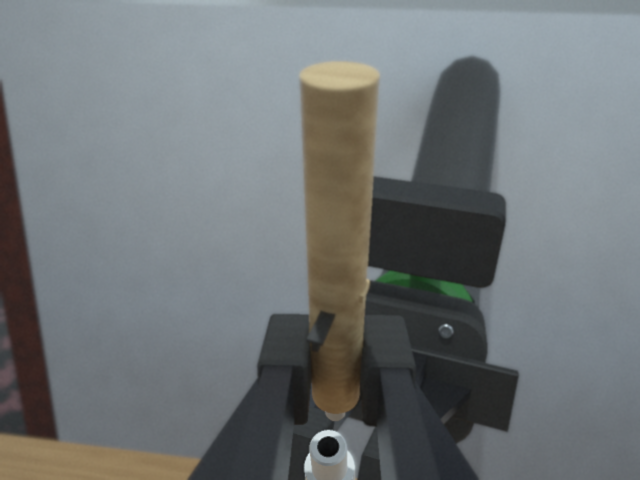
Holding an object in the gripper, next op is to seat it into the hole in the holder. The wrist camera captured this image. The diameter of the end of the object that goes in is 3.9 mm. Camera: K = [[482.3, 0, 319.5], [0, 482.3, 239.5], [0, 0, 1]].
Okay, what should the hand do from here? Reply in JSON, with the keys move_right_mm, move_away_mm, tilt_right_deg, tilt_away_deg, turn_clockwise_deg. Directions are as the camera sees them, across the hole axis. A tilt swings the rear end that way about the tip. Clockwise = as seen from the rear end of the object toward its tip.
{"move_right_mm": -1.7, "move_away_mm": -2.2, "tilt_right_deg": -2, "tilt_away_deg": 0, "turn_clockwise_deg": 0}

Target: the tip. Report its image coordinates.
[335, 414]

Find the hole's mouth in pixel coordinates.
[328, 446]

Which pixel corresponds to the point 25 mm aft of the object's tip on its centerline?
[336, 325]

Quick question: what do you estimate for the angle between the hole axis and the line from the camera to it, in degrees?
29

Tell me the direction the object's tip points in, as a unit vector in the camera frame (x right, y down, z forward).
[0.01, 0.79, 0.62]

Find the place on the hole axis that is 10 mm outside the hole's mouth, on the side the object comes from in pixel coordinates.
[326, 418]

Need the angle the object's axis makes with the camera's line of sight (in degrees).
32

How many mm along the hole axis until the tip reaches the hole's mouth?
8 mm

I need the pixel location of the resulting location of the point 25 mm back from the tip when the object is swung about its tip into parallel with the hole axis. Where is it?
[331, 324]
